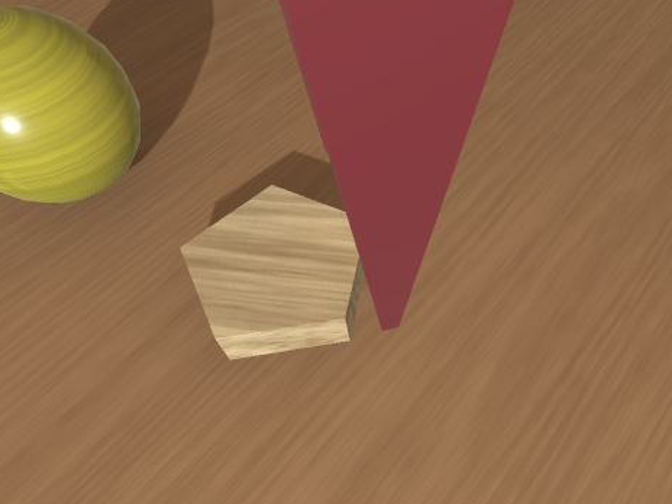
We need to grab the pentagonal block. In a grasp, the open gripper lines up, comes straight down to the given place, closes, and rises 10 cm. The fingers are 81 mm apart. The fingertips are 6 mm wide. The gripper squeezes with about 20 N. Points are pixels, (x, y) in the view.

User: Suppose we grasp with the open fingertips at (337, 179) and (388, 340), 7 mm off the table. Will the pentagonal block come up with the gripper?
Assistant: No.
